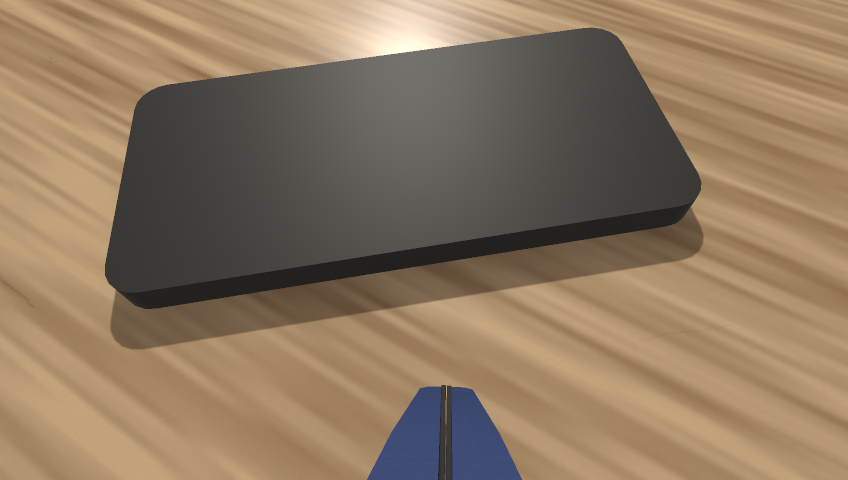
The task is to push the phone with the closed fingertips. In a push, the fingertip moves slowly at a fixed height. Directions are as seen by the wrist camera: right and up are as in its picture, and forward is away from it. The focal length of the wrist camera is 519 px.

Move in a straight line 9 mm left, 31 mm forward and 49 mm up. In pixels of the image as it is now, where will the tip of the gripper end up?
(406, 176)

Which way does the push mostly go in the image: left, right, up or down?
up

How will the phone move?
It slides along with almost no turn.

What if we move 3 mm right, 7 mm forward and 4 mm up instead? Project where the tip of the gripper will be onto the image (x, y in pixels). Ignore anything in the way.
(460, 367)

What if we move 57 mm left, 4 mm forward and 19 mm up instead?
(176, 298)
